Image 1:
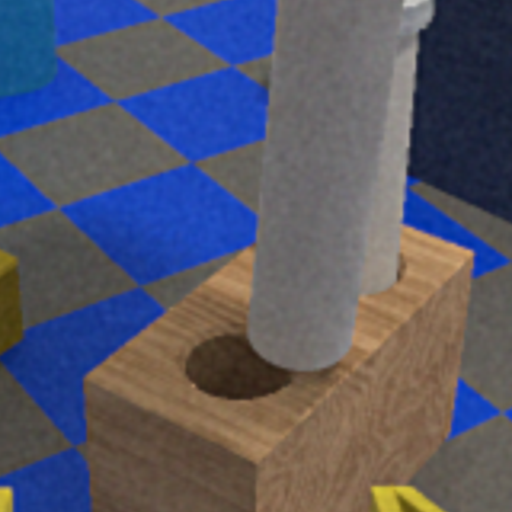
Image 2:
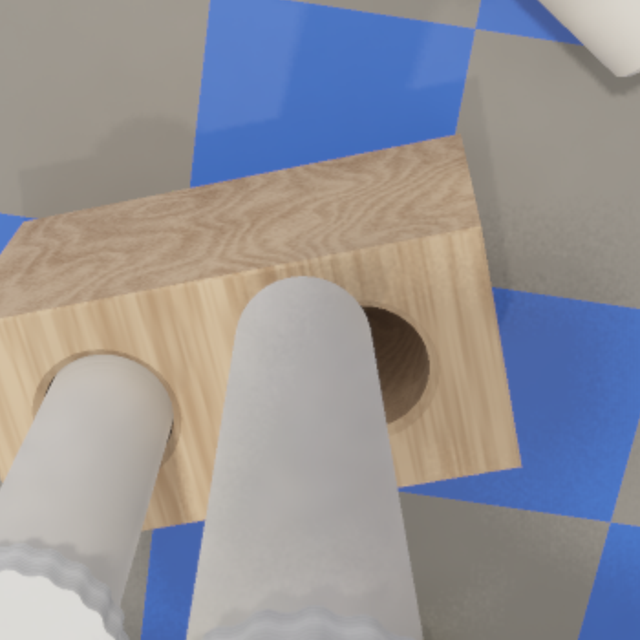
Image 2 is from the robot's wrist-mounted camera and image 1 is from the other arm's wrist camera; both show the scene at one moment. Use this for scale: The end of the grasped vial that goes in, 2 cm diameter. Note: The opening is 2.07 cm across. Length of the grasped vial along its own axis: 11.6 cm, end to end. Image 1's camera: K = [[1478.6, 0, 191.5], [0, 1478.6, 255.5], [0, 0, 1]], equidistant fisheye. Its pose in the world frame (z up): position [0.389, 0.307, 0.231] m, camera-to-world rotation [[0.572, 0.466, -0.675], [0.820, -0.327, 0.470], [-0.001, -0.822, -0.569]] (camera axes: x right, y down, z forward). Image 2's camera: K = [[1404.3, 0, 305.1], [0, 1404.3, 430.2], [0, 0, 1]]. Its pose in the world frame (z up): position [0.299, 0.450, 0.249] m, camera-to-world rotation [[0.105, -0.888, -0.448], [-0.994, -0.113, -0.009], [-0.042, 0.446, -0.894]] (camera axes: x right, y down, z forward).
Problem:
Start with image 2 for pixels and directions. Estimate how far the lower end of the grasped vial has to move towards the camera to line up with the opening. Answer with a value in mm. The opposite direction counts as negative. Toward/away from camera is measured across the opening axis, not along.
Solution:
-6.9

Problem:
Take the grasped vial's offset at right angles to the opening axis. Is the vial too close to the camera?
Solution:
Yes.

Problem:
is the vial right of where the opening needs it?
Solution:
no

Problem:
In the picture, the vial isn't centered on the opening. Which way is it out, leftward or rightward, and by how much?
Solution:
Leftward, 9.1 mm

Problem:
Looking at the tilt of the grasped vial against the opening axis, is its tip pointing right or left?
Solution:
left

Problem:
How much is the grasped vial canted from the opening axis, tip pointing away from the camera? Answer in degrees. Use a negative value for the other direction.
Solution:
7

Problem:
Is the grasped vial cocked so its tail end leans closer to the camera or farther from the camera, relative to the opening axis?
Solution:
closer
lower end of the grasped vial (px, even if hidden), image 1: [299, 336]
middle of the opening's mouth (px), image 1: [238, 360]
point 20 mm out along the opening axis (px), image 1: [240, 275]
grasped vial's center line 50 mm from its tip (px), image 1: [325, 124]
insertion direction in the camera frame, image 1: [0.00, 0.82, 0.57]
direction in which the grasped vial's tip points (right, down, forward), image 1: [-0.04, 0.75, 0.66]
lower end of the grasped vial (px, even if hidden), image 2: [303, 341]
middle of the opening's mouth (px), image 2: [362, 372]
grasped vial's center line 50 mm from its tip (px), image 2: [303, 463]
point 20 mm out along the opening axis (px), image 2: [361, 430]
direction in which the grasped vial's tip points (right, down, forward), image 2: [0.00, -0.34, 0.94]
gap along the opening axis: 5.6 mm
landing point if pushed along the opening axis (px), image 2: [304, 326]
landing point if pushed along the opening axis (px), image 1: [298, 359]

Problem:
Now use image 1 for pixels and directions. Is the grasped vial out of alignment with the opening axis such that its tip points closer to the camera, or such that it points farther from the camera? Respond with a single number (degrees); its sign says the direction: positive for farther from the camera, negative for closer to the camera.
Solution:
7

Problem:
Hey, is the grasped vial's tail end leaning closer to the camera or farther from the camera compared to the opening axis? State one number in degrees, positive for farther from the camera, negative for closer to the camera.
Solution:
-7

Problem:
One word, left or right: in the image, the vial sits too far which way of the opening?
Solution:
right

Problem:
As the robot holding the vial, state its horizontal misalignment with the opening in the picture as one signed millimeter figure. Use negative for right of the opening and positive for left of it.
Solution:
-11.4 mm
